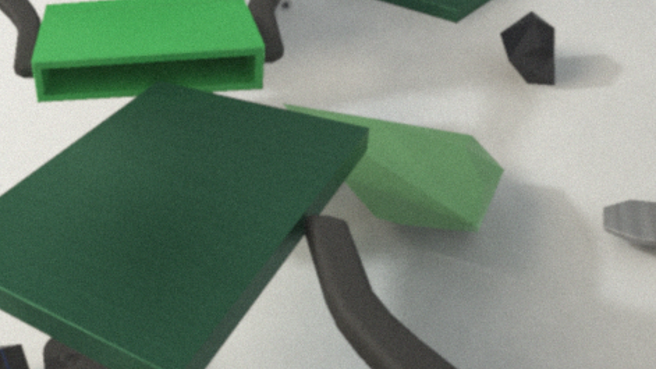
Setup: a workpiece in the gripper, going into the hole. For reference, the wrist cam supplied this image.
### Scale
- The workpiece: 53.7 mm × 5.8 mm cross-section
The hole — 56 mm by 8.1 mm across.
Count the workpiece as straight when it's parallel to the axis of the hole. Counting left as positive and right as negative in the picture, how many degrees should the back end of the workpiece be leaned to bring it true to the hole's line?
-34°
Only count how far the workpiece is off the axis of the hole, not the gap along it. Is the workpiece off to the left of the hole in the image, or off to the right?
It's off to the right.
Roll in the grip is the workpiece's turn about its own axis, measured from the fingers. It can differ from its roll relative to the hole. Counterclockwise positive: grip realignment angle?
-4°
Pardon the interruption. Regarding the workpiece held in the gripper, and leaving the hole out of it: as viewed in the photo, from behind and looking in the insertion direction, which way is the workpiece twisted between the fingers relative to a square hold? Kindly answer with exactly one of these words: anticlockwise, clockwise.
anticlockwise
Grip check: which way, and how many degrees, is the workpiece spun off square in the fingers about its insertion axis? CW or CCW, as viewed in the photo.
CCW 4°
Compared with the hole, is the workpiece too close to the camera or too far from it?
Too far
